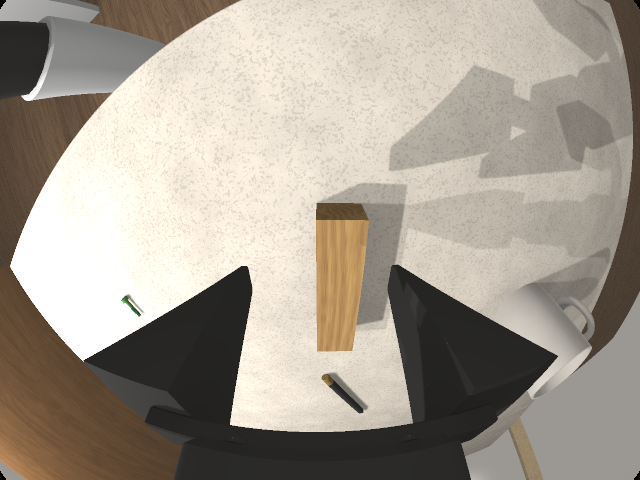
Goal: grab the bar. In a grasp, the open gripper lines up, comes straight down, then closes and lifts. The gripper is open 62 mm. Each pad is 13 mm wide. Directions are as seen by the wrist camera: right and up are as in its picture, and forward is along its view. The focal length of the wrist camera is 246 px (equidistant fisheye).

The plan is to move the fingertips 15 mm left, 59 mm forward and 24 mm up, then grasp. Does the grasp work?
No

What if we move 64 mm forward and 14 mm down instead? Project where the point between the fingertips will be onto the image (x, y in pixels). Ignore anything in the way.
(319, 284)

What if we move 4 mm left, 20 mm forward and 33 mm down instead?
(313, 331)

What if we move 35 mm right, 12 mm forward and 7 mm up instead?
(390, 259)

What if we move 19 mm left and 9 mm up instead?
(276, 256)
